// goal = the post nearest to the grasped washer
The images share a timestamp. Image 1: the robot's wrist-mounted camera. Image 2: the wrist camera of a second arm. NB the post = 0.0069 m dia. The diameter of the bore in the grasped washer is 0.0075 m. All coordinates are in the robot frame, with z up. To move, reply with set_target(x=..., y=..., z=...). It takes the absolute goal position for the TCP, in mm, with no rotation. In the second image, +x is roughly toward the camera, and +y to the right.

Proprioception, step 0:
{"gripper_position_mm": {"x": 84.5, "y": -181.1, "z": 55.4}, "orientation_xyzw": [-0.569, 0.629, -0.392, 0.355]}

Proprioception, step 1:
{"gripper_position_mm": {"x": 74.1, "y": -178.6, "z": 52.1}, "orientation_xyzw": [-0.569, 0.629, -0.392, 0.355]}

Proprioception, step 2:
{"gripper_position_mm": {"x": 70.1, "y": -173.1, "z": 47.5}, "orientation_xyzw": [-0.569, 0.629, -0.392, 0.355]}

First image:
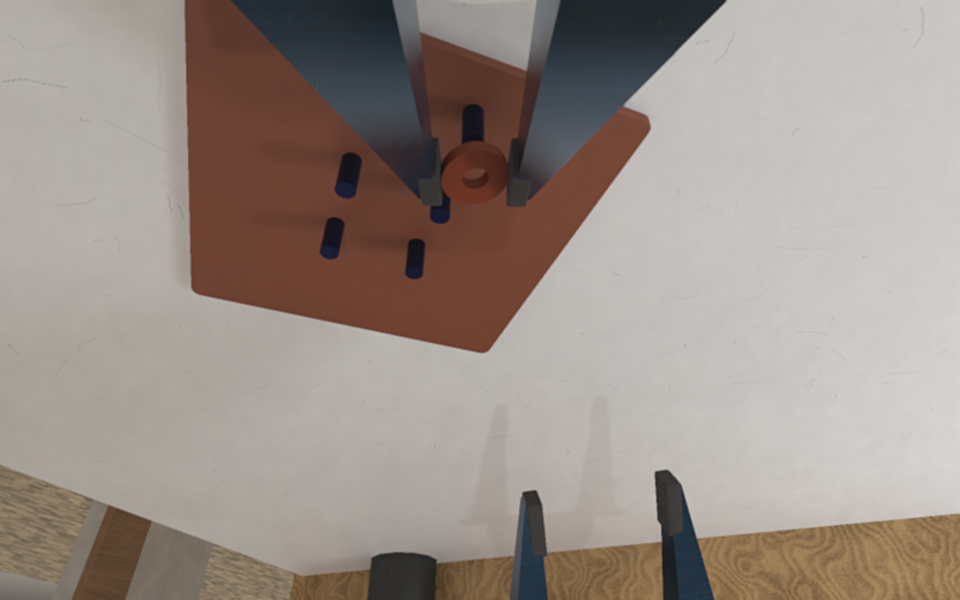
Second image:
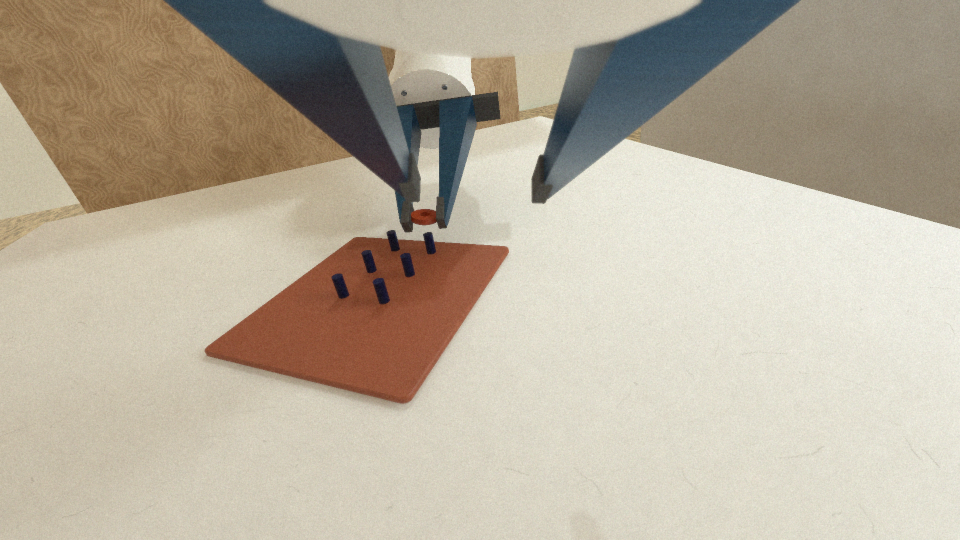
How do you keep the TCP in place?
set_target(x=70.1, y=-173.1, z=47.5)
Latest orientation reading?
[-0.569, 0.629, -0.392, 0.355]
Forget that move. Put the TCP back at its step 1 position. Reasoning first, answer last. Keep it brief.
Now at {"x": 70.1, "y": -173.1, "z": 47.5}
Move by {"x": 4.0, "y": -5.5, "z": 4.6}
x: 70.1 + 4.0 = 74.1
y: -173.1 - 5.5 = -178.6
z: 47.5 + 4.6 = 52.1
Answer: set_target(x=74.1, y=-178.6, z=52.1)
